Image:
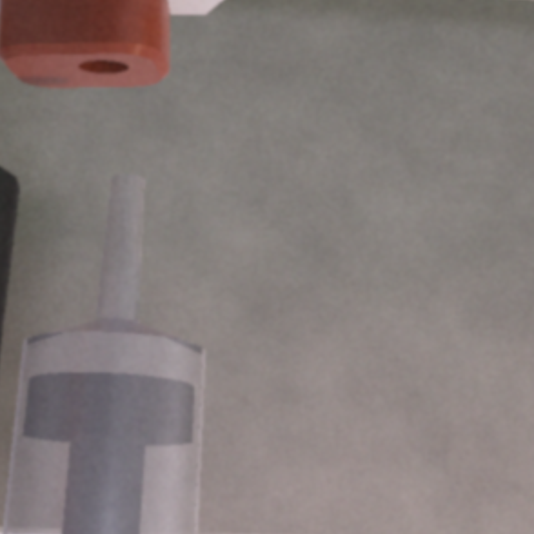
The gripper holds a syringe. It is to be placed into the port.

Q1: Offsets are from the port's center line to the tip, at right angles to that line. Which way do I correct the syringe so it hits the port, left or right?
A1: left

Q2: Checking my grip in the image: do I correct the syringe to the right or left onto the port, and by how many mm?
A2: Left, 3 mm

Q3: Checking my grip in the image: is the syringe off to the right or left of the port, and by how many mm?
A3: Right, 3 mm

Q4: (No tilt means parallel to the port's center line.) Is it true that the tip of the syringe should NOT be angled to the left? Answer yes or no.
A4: no

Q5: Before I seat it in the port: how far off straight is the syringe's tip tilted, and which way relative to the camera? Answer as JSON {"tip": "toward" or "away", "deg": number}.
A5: {"tip": "away", "deg": 8}

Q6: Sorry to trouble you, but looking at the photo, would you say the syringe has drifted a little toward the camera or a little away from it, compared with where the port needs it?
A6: away

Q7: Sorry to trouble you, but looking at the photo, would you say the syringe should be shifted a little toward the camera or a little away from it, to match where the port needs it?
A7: toward

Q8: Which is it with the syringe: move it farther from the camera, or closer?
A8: Move it closer to the camera, 4 mm.
